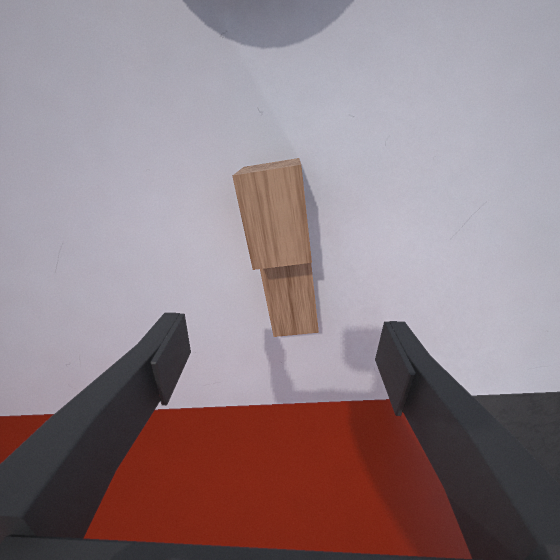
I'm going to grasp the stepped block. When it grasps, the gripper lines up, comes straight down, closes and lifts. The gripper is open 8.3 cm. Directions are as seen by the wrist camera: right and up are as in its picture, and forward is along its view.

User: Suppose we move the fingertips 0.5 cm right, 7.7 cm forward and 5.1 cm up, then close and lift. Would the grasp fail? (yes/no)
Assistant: no

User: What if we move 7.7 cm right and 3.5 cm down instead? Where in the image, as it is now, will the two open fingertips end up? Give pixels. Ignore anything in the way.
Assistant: (363, 413) and (556, 421)

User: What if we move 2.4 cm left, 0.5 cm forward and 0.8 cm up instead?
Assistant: (139, 314) and (322, 321)

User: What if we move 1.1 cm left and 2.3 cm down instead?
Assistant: (163, 385) and (353, 393)

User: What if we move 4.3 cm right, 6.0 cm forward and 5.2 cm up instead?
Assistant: (283, 235) and (412, 239)

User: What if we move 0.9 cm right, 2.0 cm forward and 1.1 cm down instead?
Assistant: (219, 347) and (383, 353)

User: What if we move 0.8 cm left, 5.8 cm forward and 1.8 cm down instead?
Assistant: (205, 343) and (334, 348)

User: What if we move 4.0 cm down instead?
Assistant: (188, 423) and (378, 432)

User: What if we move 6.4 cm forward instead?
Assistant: (219, 315) and (345, 320)
